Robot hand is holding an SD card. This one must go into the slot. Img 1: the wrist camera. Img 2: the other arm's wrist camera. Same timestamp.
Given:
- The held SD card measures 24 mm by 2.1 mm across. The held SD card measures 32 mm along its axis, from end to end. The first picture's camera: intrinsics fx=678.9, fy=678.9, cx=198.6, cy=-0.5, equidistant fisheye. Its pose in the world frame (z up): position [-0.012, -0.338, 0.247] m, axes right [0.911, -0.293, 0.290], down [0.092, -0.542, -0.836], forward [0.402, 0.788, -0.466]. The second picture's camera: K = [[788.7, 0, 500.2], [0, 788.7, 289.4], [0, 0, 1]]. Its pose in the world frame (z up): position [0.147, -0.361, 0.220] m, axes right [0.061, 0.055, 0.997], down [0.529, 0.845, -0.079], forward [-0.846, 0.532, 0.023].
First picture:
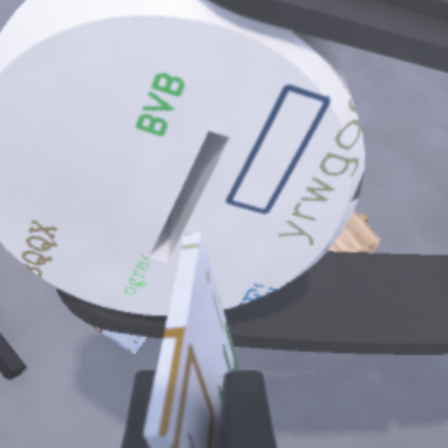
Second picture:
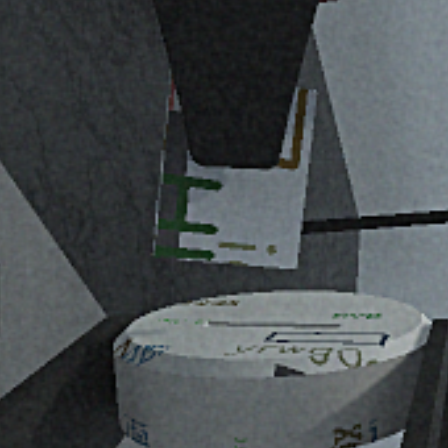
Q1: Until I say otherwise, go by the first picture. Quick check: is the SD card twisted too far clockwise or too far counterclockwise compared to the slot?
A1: counterclockwise
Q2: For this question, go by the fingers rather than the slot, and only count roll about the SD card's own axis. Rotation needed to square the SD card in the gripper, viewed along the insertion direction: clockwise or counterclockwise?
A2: Clockwise
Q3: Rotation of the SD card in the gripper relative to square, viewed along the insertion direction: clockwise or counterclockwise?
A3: Counterclockwise
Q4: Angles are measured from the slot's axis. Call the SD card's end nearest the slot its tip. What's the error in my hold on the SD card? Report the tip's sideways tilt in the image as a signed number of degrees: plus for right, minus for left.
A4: 4.3°
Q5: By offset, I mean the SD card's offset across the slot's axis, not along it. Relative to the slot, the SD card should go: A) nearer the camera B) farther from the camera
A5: A
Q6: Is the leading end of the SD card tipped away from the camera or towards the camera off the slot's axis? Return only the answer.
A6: Away
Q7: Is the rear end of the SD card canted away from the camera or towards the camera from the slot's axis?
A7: Towards
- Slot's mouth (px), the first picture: [186, 202]
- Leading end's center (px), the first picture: [213, 304]
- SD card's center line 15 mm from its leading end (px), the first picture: [203, 386]
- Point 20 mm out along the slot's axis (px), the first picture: [180, 312]
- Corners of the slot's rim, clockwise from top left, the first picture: [208, 130], [229, 137], [167, 262], [148, 257]
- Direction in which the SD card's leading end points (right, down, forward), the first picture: [0.09, -0.25, 0.96]
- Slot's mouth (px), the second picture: [272, 325]
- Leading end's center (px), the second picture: [227, 263]
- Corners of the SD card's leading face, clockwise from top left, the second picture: [151, 256], [292, 268], [296, 269], [154, 257]
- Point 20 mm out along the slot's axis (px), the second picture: [268, 216]
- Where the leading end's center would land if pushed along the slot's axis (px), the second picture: [231, 332]
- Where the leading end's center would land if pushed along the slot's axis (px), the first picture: [213, 240]
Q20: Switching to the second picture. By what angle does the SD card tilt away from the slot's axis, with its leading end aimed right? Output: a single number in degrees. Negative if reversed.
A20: -8.7
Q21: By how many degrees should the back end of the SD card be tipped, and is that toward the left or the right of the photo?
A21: 8.7°, toward the left.
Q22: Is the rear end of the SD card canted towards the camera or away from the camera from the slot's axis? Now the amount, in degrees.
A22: 4.4 degrees away
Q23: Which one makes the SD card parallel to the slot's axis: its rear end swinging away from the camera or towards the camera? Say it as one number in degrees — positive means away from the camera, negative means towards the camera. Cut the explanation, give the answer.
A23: -4.4
